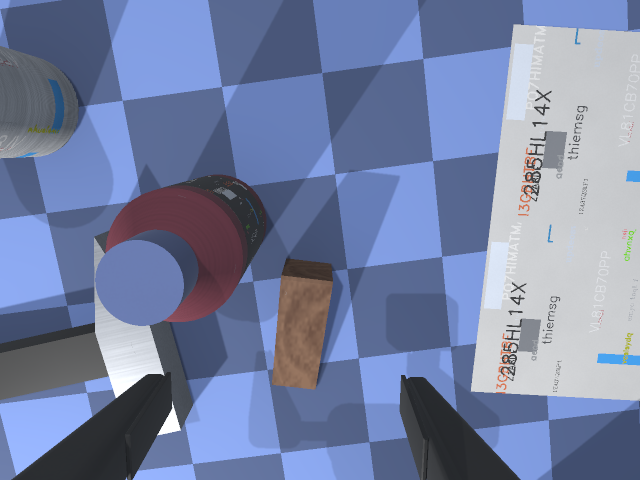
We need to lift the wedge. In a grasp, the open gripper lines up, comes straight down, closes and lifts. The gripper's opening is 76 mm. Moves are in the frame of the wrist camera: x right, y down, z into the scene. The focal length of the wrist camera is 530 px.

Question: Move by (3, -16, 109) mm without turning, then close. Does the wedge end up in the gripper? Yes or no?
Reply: Yes

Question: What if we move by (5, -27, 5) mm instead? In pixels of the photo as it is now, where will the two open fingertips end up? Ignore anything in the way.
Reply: (191, 306) and (413, 309)

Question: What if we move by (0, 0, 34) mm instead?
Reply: (195, 365) and (387, 368)

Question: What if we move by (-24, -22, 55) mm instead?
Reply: (151, 304) and (326, 306)

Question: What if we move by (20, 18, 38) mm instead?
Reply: (246, 407) and (433, 410)
